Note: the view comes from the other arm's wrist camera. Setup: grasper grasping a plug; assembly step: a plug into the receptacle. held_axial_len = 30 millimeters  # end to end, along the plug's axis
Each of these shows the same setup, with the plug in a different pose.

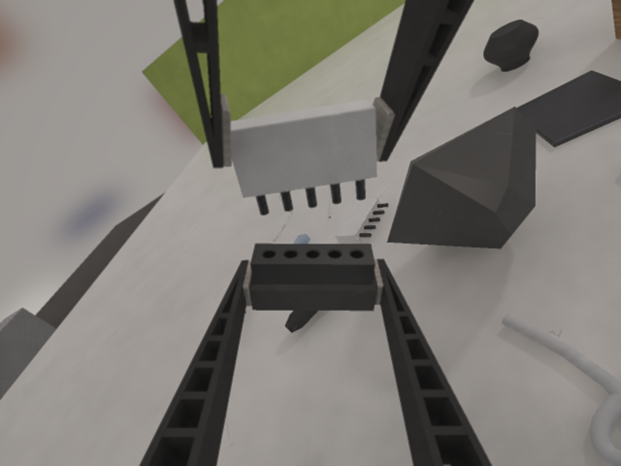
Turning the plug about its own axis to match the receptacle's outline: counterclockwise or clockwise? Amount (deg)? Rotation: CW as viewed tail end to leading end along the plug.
5 degrees clockwise
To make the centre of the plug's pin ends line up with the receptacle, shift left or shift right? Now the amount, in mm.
0.2 mm left
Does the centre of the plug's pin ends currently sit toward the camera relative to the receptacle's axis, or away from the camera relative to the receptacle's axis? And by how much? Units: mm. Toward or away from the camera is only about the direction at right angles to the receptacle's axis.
0.0 mm
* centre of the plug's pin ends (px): [312, 205]

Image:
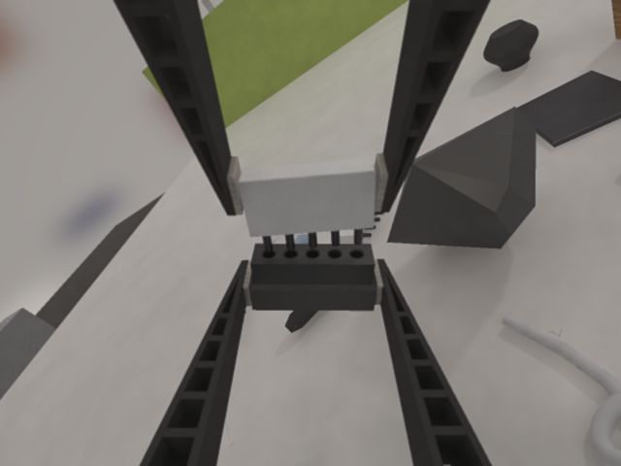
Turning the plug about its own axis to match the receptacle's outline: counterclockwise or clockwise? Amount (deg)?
2 degrees clockwise
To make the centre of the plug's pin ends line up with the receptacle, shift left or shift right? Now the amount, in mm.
0.2 mm left
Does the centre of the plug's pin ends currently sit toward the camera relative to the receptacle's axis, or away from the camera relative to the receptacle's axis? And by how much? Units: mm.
0.1 mm toward
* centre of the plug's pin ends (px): [313, 245]

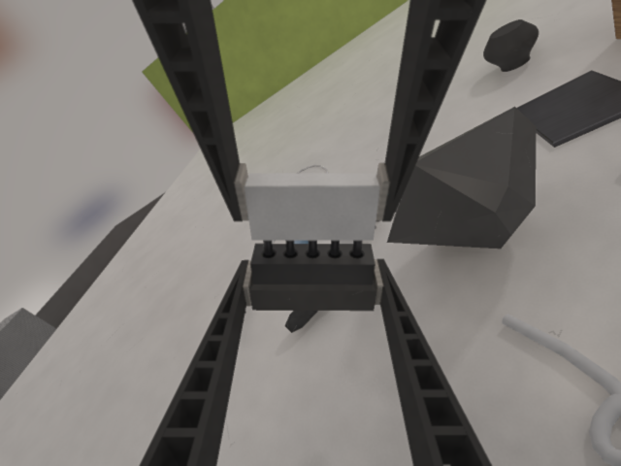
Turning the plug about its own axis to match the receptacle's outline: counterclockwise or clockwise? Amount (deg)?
0 degrees
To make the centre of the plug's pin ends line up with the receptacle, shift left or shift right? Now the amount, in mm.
0.0 mm
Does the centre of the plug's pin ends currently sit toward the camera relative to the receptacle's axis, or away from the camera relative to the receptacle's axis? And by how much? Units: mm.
0.0 mm
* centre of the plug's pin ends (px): [312, 252]

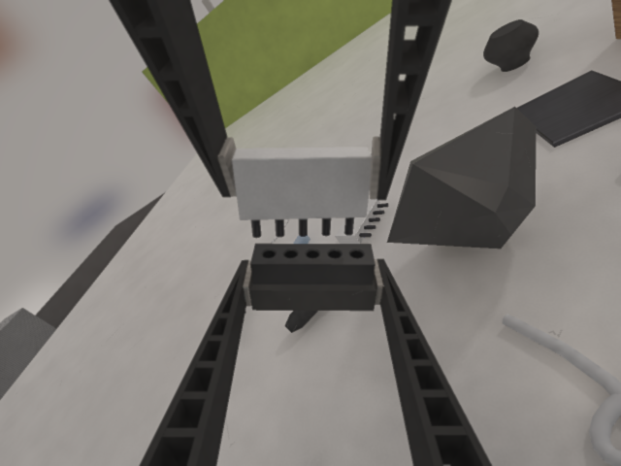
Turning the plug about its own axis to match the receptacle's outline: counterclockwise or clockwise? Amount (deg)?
5 degrees clockwise
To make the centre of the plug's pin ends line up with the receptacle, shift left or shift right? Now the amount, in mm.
3.3 mm right
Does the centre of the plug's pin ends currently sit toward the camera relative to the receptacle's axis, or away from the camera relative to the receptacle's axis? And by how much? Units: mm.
0.1 mm away
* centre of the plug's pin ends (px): [303, 234]

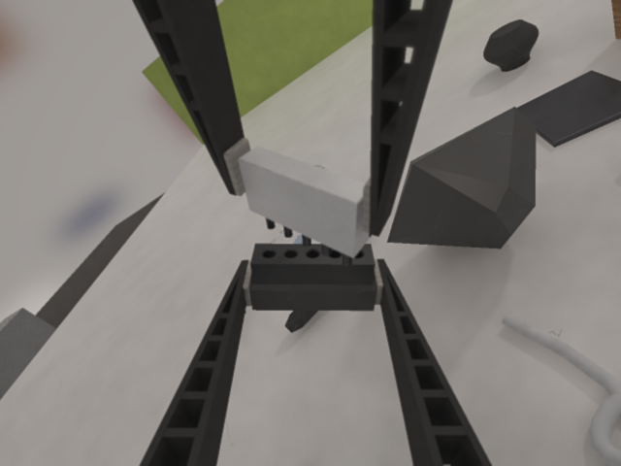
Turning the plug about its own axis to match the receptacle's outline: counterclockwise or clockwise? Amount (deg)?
34 degrees counterclockwise
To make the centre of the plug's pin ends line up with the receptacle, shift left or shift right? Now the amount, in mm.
2.0 mm right
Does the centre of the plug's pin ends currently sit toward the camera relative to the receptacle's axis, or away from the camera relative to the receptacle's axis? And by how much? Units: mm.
3.0 mm toward
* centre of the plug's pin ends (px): [306, 243]
